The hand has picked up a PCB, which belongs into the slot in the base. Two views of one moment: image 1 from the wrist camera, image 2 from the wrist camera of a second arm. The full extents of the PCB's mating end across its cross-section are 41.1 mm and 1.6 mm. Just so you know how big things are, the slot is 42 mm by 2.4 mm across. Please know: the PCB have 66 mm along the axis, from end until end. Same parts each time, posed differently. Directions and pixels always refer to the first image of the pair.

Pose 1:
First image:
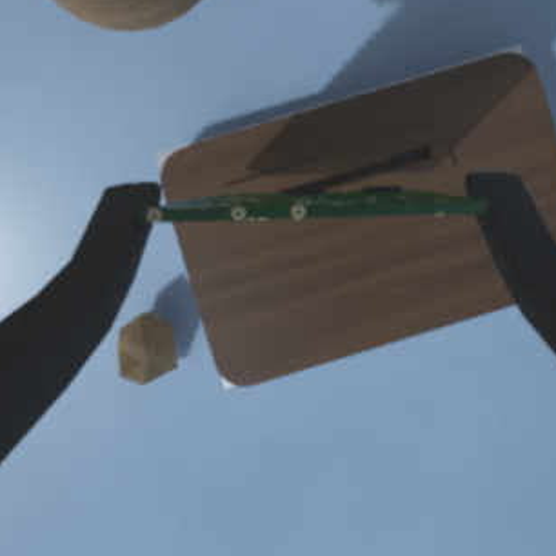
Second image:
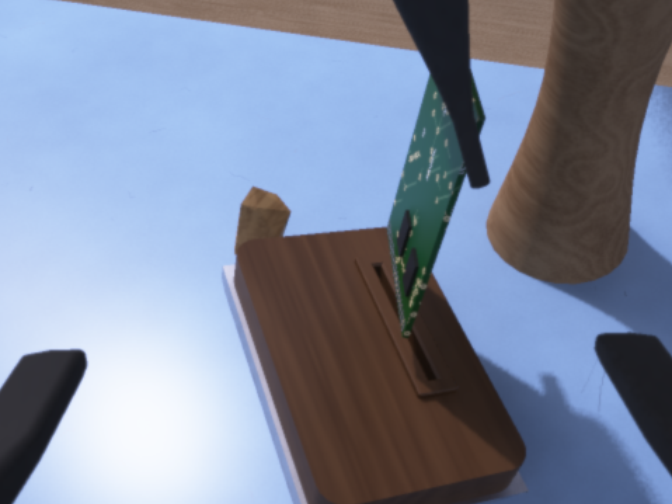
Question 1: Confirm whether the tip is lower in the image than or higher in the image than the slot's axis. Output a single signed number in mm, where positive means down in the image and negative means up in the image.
3.6
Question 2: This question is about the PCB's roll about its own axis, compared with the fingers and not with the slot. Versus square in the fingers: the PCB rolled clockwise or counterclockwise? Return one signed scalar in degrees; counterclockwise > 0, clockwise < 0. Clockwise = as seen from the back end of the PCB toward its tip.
0
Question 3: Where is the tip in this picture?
[314, 195]
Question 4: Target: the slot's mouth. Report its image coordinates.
[338, 178]

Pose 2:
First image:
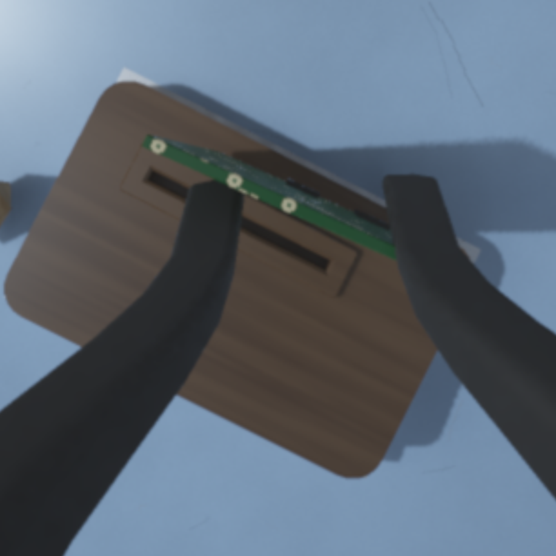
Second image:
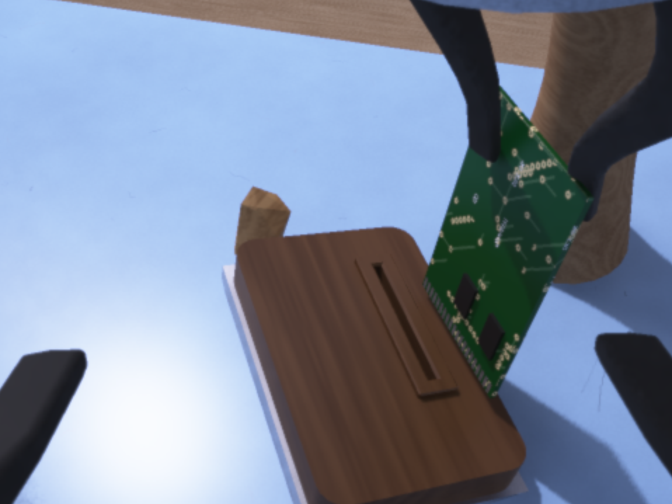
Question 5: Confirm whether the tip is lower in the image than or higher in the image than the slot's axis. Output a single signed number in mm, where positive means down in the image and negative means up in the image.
-5.2
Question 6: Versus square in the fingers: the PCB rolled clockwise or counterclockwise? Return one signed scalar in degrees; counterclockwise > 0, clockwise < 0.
-26
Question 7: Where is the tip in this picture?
[308, 195]
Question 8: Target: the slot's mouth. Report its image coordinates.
[239, 220]
